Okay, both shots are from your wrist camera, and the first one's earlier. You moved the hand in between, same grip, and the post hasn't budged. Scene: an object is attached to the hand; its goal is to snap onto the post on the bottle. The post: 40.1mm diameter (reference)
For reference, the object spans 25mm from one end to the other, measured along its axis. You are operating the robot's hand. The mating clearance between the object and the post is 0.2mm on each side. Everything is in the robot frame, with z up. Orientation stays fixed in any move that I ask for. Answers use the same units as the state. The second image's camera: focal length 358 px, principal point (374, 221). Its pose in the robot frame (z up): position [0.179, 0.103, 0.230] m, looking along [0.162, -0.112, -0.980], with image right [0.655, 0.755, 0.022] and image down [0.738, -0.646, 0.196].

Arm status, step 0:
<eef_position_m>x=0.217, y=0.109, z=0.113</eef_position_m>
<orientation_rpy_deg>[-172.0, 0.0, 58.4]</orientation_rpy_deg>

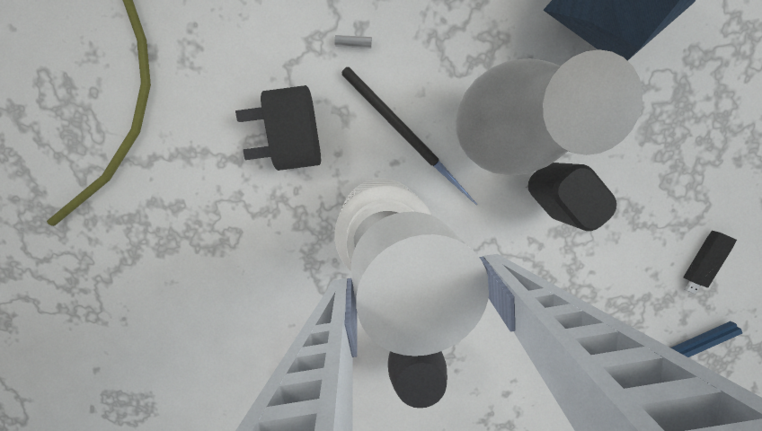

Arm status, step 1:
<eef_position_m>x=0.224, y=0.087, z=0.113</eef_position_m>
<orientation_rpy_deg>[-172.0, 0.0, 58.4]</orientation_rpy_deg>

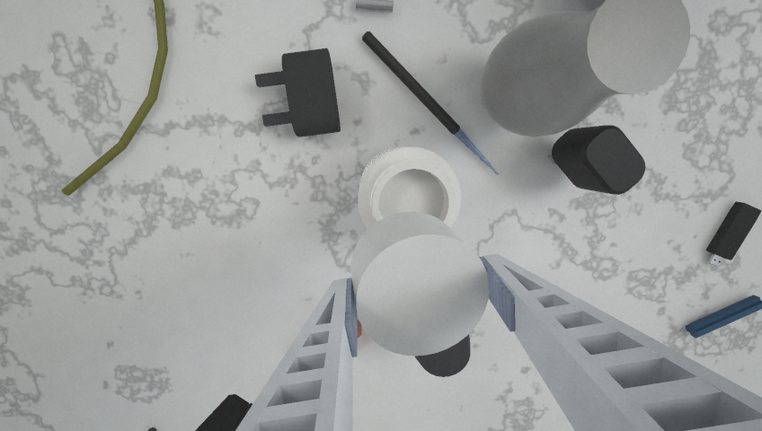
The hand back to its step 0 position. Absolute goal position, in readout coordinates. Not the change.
x=0.217, y=0.109, z=0.113
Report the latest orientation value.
[-172.0, 0.0, 58.4]
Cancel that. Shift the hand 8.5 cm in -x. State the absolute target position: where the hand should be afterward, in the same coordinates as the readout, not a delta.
x=0.139, y=0.087, z=0.113
